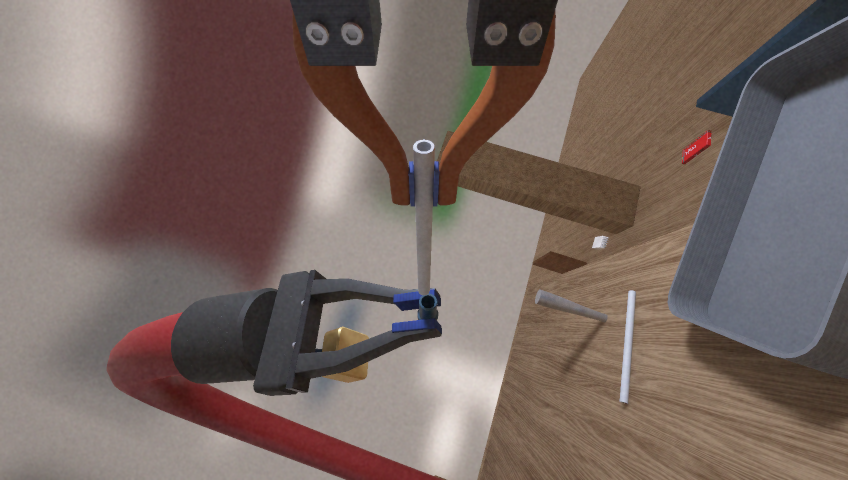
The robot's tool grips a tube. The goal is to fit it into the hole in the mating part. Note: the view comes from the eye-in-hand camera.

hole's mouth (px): [428, 301]
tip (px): [423, 290]
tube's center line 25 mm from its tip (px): [423, 272]
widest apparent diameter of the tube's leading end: 12 px
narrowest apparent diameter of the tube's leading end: 11 px
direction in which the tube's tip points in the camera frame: [0.00, 0.55, 0.84]
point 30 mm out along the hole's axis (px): [428, 282]
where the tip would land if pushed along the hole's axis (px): [423, 295]
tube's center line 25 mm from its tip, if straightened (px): [423, 272]
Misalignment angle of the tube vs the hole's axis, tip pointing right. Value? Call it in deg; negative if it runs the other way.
0.0
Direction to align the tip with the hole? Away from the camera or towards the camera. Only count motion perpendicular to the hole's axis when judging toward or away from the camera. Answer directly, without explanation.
towards
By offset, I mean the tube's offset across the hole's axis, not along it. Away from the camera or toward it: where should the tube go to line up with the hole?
Toward it
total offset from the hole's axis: 6 mm
